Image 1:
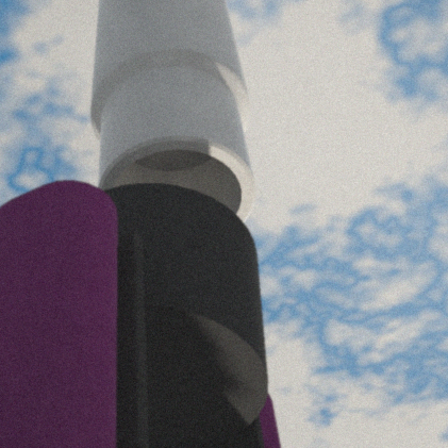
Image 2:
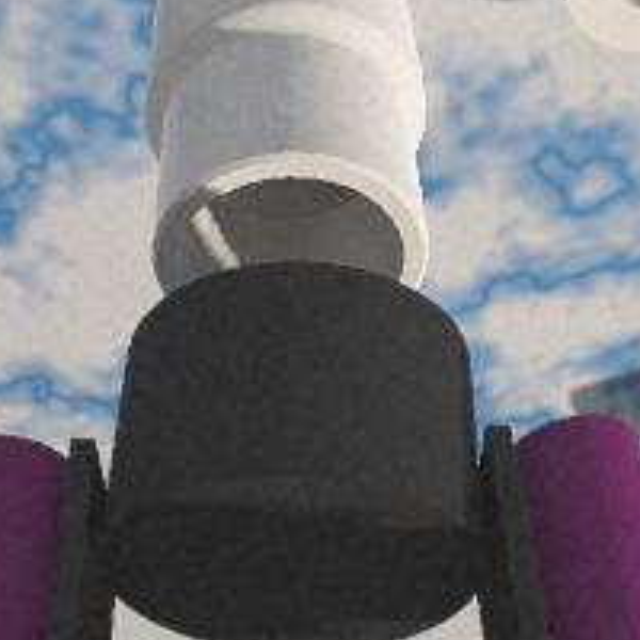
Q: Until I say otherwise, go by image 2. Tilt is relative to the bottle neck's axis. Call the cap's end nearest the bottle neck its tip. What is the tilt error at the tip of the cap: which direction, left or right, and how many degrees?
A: Right, 3.2°
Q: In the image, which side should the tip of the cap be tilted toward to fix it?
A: Left
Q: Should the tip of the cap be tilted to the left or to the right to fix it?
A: The tip should be tilted to the left.
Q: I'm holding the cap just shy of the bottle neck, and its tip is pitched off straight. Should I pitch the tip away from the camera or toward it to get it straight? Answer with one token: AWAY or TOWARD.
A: AWAY
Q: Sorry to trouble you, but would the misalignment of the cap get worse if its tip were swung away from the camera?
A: No
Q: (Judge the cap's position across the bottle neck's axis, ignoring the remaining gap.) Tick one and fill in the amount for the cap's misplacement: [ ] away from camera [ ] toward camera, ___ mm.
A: Away from camera, 5 mm
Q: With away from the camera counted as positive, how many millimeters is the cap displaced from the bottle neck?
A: 5 mm
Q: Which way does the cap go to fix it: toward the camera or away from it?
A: Toward the camera, 5 mm.
